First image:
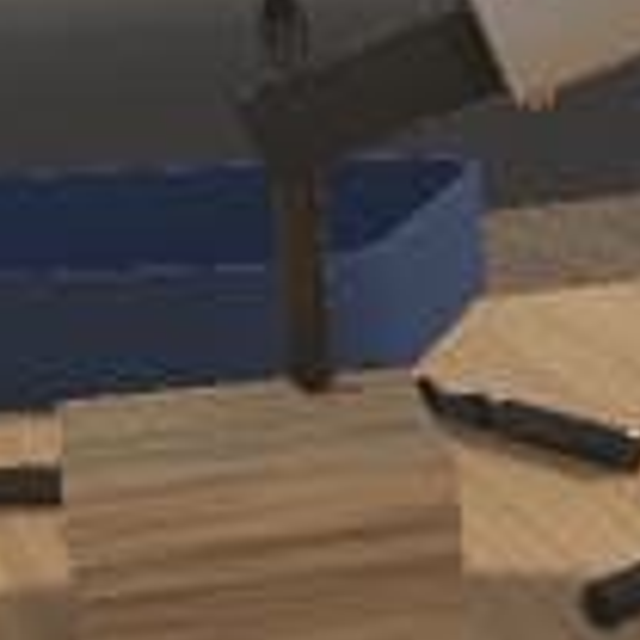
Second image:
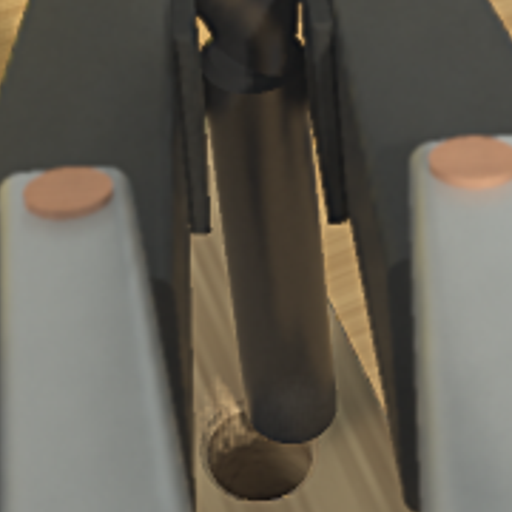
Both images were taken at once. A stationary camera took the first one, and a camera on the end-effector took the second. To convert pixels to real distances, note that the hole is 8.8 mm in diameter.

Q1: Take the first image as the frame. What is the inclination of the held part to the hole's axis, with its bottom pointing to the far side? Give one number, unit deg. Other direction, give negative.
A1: 2
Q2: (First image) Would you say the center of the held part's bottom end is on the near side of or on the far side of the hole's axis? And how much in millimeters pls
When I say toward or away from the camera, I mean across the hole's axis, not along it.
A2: 3.6 mm to the far side
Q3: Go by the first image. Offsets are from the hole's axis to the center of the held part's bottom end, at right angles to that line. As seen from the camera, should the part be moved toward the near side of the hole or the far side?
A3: near
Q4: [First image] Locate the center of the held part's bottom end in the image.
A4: [313, 384]
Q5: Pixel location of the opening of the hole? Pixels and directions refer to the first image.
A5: [330, 389]
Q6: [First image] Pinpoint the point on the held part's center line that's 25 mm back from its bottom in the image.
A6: [300, 232]
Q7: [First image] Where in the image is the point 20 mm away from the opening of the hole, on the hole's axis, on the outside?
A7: [320, 266]
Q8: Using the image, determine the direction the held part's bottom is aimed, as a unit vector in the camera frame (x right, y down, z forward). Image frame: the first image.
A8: [0.07, 0.96, 0.26]
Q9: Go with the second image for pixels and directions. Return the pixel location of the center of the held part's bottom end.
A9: [292, 409]
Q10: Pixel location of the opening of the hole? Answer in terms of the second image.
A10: [259, 448]
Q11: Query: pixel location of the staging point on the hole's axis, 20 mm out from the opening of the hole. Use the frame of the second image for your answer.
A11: [244, 284]
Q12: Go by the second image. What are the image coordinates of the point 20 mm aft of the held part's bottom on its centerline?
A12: [273, 247]
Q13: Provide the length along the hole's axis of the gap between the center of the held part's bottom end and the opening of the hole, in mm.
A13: 0.2
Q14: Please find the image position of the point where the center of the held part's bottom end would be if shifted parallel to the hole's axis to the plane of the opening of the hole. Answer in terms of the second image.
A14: [292, 411]
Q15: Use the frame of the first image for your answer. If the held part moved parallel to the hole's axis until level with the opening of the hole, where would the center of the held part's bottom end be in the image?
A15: [313, 385]
